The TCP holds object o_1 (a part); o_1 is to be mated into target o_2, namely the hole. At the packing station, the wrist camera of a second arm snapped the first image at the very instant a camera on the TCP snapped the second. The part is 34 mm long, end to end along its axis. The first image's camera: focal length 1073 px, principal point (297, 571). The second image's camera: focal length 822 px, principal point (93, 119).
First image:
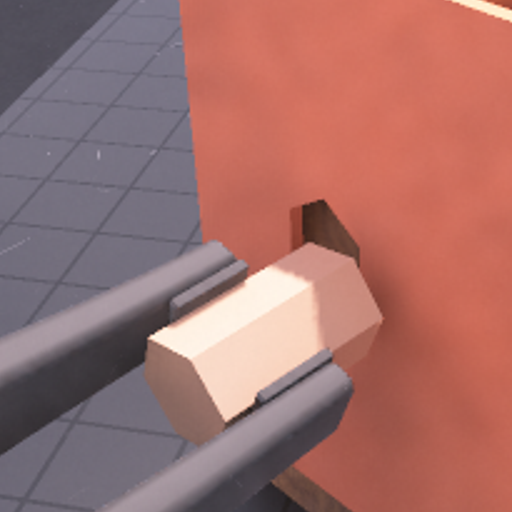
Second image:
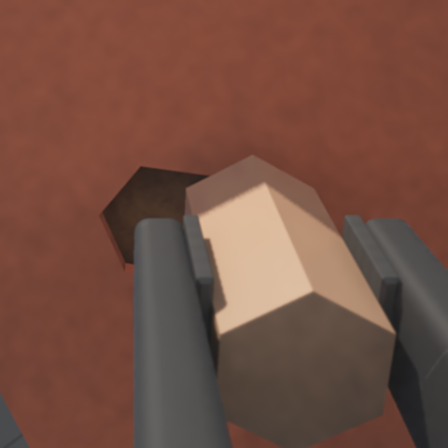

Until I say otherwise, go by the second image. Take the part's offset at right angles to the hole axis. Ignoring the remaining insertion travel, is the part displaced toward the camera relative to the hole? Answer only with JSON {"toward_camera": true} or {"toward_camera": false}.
{"toward_camera": true}
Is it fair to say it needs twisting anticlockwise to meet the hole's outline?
Yes
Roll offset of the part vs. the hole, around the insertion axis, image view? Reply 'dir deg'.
cw 23
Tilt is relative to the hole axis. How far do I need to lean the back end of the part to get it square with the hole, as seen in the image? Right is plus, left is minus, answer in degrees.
-4°
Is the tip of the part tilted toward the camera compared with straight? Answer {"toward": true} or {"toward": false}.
{"toward": true}
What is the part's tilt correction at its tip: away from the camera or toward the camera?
The tip needs 3° away from the camera.
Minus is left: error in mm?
12.1 mm
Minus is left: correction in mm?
-12.1 mm
